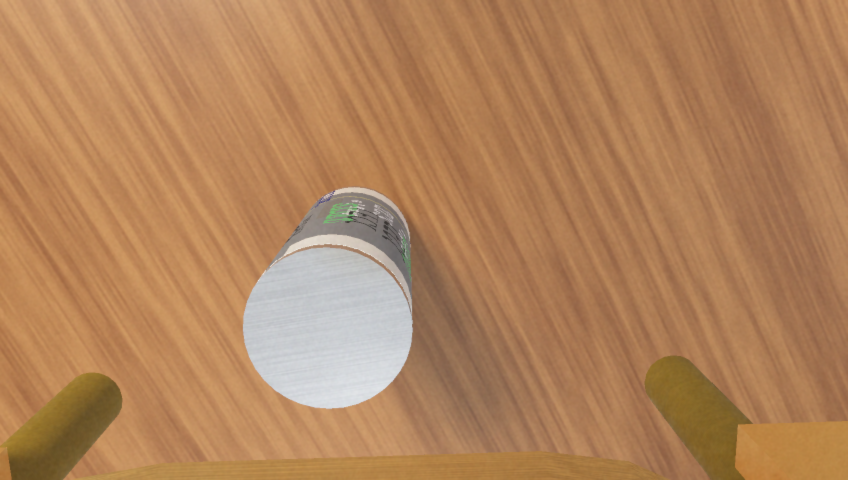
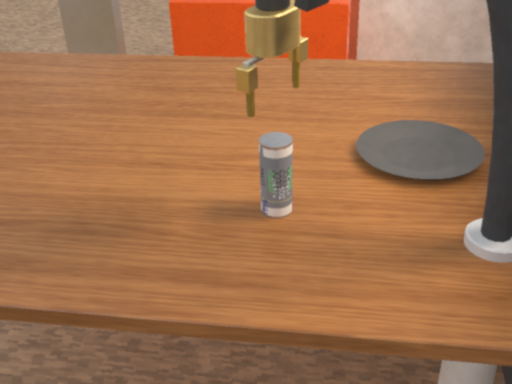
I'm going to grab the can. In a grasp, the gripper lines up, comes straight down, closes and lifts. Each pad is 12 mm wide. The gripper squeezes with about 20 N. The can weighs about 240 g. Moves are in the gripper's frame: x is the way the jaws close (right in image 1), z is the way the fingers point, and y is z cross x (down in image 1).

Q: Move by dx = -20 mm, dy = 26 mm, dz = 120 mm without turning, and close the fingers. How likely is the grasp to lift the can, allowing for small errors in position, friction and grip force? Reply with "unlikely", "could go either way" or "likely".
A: likely

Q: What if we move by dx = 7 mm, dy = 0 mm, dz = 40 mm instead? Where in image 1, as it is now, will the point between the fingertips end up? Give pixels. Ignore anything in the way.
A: (416, 325)

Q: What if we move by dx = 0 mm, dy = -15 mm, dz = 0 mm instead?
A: (383, 320)

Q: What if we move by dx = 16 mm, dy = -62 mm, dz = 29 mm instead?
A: (448, 84)

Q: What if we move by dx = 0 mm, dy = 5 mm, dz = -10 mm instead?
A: (384, 429)

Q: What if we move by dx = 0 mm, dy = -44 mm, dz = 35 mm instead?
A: (383, 161)
